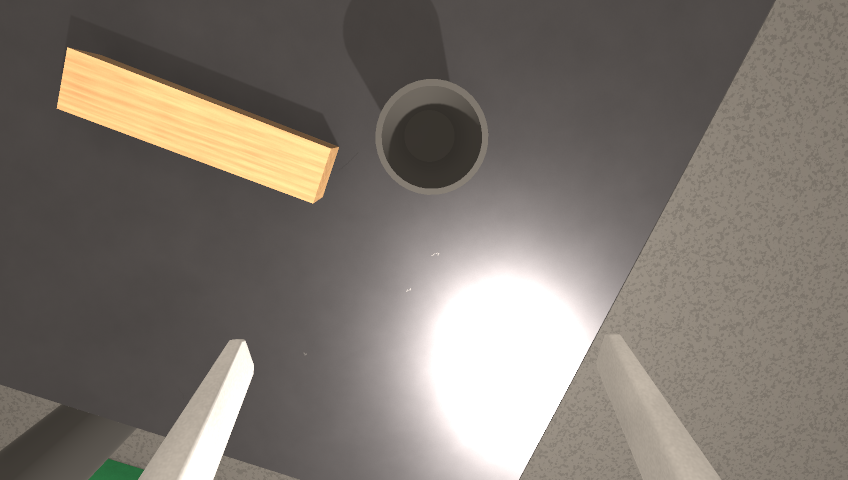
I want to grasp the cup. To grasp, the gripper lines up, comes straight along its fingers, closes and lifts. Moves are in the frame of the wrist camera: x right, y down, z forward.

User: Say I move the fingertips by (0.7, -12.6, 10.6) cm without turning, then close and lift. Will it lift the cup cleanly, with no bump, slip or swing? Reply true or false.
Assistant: false

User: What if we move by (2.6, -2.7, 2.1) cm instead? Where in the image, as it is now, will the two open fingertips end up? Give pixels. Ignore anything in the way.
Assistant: (344, 263) and (647, 259)

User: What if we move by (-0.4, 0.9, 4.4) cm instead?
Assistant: (283, 346) and (549, 343)
